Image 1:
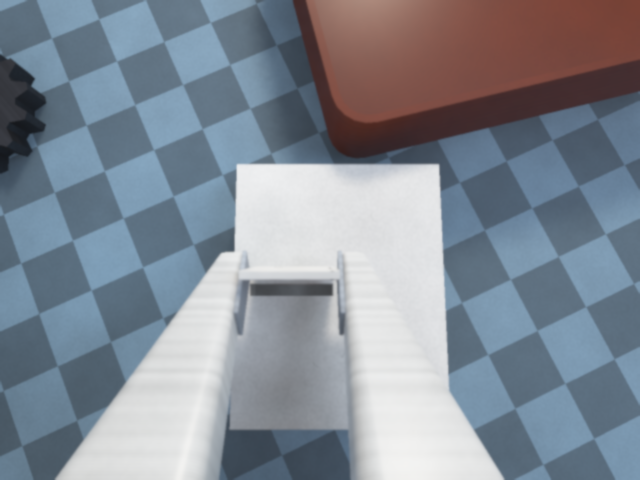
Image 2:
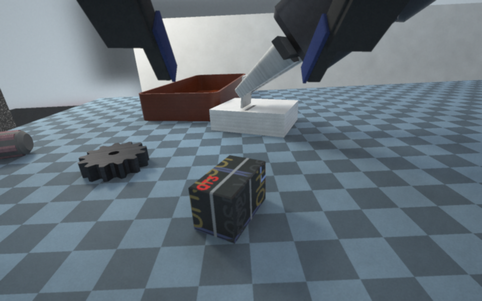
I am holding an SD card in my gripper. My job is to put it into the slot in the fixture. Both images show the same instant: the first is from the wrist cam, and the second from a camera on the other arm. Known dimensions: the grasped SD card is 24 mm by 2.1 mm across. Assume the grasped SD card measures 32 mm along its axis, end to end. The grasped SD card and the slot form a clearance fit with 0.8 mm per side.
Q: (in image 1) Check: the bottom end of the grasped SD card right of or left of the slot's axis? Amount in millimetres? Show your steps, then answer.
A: Leading end at (295, 270), slot at (291, 289)
Gap along the axis ≈ 1.4 mm
Pushed straight in, it lands at (295, 270)
Its miss has a component of 4.0 px right
Scale that way ≈ 3.24 px/mm
Offset = 4.0 / 3.24 = 1.2 mm
So: 1.2 mm right

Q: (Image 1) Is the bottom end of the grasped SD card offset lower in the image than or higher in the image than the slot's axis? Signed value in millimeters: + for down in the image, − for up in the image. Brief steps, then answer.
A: Leading end at (295, 270), slot at (291, 289)
Gap along the axis ≈ 1.4 mm
Pushed straight in, it lands at (295, 270)
Its miss has a component of 19.2 px up in the image
Scale that way ≈ 3.26 px/mm
Offset = 19.2 / 3.26 = 5.9 mm
So: -5.9

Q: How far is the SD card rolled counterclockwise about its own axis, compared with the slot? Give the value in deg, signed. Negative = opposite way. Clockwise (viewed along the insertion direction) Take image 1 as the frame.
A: 0

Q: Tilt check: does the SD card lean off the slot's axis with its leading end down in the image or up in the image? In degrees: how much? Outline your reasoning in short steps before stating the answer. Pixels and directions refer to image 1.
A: Leading end at (295, 270)
30 mm back along its center line: (289, 274)
If it were straight, that would be at (290, 262)
The difference has a component of 12.9 px down in the image
At about 4.16 px/mm, that's 12.9 / 4.16 = 3.1 mm
Its tail end leans asin(3.1 / 30) = 6° that way, so its leading end points up in the image
So: 6° up
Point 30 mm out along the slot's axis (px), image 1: (285, 286)
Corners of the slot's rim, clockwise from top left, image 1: (250, 283), (333, 283), (333, 295), (249, 295)
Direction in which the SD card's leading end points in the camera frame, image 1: [0.00, 0.06, 1.00]
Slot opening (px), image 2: (250, 107)
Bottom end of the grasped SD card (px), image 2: (245, 105)
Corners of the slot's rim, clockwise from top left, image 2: (244, 110), (253, 105), (256, 105), (247, 110)
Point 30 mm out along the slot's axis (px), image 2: (249, 78)
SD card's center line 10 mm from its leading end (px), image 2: (246, 96)
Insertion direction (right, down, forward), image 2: [0.05, 0.92, 0.38]
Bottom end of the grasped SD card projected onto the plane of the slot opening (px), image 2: (245, 107)

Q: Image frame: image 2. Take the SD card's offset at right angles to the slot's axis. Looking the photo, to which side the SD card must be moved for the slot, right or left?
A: Right

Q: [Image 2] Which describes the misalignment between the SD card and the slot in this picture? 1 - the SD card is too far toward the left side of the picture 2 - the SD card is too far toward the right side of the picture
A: 1
